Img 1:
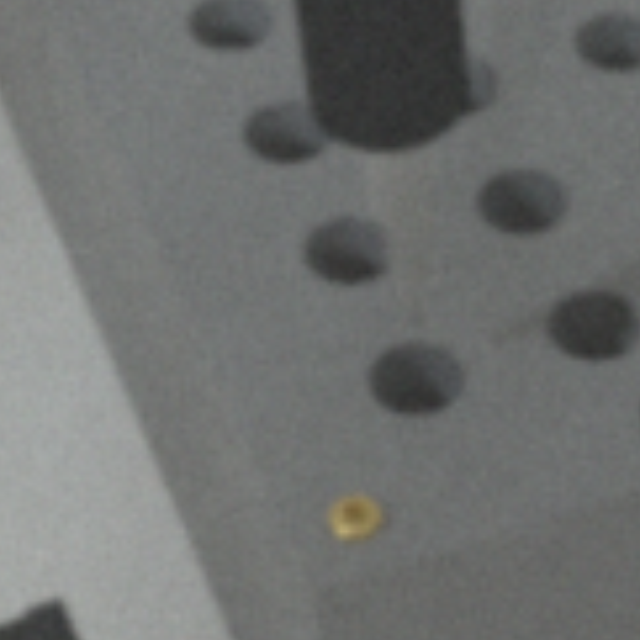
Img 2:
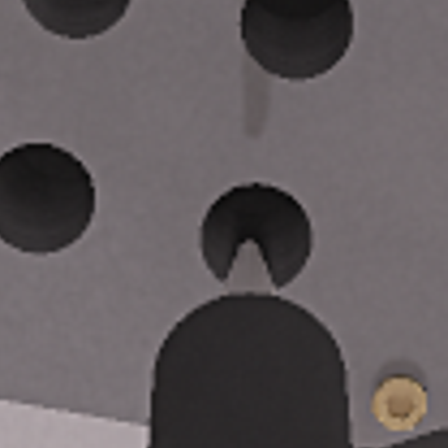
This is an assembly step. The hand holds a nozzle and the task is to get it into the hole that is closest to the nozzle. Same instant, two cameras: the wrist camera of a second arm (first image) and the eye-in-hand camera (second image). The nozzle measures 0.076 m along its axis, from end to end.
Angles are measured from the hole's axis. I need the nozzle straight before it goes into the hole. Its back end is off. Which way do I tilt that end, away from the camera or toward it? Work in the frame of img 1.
Away from the camera.

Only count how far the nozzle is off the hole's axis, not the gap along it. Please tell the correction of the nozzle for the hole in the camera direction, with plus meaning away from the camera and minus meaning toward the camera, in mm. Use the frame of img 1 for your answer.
-1 mm

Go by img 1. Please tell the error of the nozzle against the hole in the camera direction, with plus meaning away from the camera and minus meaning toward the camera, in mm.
+1 mm

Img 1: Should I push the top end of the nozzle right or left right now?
Right

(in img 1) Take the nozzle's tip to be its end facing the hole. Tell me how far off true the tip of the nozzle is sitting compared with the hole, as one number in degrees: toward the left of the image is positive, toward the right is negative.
-4°

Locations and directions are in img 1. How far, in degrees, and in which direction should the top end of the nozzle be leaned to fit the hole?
4° to the right
